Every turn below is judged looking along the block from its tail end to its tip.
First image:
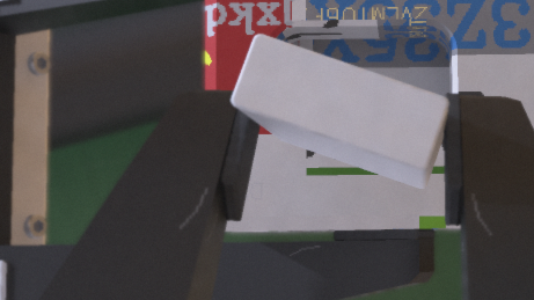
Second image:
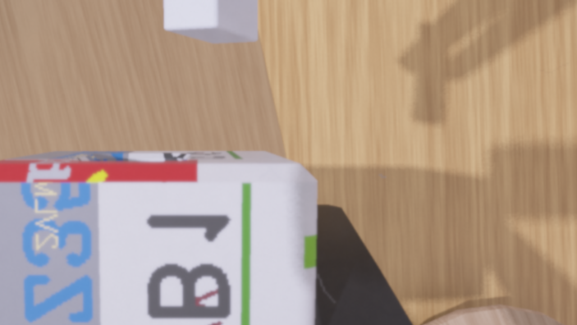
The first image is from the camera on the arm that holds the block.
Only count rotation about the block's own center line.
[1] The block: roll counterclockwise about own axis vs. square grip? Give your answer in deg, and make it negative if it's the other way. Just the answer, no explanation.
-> -18

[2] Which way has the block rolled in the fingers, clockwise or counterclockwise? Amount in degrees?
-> Clockwise, 18 degrees
